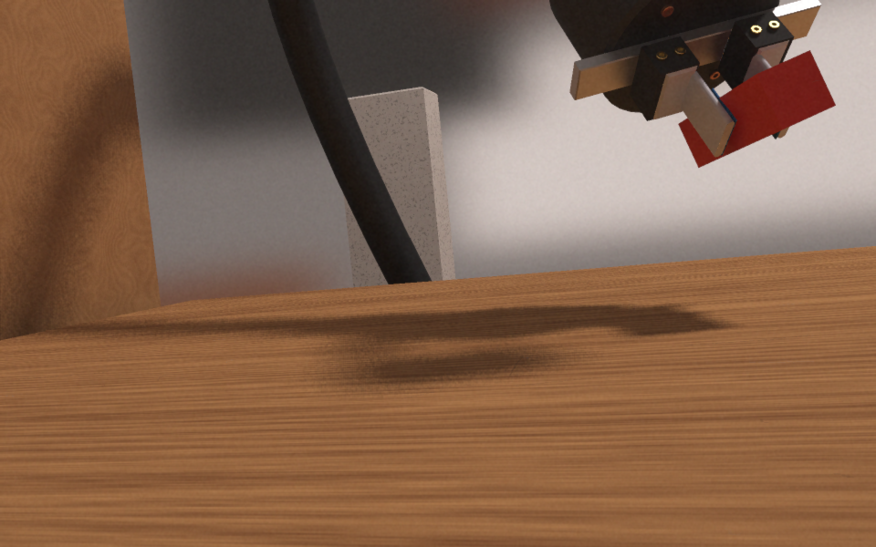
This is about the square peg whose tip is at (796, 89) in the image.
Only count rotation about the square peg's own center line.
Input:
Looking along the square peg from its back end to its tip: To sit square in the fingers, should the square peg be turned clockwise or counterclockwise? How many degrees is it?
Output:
7° counterclockwise
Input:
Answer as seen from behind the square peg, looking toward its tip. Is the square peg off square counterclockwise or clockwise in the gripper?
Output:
clockwise
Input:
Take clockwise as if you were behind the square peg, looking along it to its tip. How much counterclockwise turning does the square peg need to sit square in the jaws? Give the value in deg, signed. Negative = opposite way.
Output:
7
